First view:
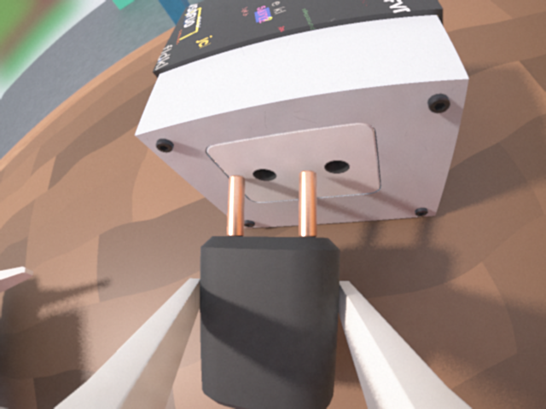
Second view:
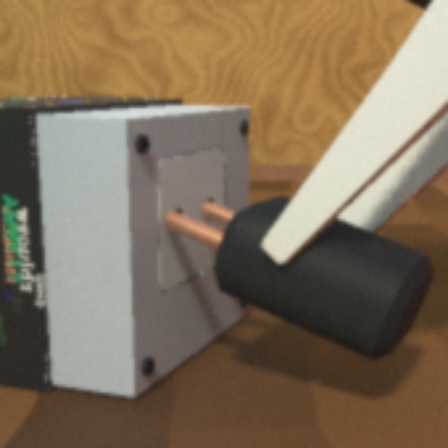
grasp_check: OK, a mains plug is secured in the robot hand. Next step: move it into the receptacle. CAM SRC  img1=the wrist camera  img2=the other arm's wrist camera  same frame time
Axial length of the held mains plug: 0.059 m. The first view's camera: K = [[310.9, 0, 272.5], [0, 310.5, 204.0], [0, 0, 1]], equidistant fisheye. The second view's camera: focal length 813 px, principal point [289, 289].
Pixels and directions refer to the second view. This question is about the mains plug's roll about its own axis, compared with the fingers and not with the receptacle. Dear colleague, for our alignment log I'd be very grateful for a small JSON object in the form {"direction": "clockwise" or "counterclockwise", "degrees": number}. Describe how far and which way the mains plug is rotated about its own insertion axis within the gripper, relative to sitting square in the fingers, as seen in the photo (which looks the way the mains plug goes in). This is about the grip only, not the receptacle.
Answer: {"direction": "counterclockwise", "degrees": 20}
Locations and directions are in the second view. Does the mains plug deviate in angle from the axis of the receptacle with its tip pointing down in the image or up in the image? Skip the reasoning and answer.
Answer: up
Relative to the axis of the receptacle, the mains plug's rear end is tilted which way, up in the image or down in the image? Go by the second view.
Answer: down
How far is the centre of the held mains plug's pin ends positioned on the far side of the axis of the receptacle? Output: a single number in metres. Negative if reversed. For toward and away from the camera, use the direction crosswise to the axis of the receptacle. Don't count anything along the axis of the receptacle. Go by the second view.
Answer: -0.007
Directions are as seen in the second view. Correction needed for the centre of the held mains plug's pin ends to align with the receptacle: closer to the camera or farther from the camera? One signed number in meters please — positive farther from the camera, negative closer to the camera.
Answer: 0.007
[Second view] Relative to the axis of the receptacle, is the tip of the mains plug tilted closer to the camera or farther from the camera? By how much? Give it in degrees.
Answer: closer, 1°
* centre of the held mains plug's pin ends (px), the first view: [271, 174]
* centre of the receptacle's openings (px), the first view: [299, 171]
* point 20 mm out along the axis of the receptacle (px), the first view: [296, 247]
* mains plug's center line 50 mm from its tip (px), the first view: [267, 369]
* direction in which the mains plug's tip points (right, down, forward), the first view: [0.02, -0.99, 0.13]
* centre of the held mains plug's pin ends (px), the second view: [186, 213]
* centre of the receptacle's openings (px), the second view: [194, 215]
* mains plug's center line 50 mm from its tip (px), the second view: [375, 294]
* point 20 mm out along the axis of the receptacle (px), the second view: [270, 221]
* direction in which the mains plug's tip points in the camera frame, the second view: [-0.89, -0.39, 0.25]
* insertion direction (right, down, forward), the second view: [-0.95, -0.10, 0.30]
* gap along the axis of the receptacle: 0.001 m
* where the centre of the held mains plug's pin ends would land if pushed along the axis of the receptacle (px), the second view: [182, 212]
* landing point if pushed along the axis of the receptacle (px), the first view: [271, 170]
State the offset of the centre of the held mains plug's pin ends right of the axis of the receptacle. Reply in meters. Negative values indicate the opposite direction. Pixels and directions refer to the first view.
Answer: -0.007
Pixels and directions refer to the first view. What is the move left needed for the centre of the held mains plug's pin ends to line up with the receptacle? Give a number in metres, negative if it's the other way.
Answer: -0.007
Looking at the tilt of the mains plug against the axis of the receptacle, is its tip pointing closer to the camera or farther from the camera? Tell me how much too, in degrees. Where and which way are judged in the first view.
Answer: closer, 17°
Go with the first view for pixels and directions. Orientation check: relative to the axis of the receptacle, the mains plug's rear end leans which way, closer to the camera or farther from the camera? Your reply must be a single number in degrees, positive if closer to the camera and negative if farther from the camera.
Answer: -17
